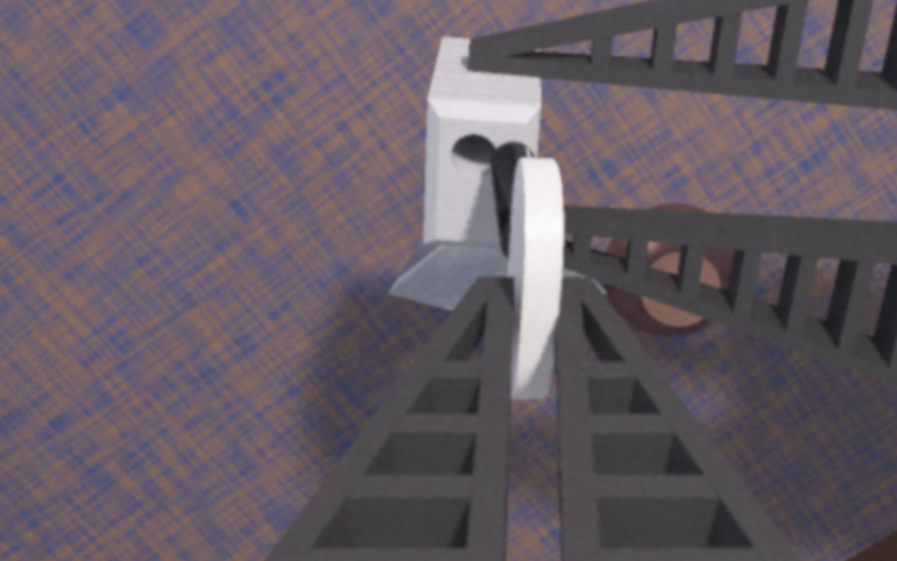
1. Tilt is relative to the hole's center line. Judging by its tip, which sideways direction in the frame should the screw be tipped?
Right
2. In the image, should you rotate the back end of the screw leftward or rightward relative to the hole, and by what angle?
Leftward, 5°
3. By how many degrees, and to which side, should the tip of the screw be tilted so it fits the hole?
5° to the right
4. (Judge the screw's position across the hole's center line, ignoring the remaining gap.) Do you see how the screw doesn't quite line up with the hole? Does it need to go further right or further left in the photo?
It needs to go further left.
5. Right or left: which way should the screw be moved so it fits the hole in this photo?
left
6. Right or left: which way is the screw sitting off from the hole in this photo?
right
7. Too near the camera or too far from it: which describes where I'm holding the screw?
Too near the camera.
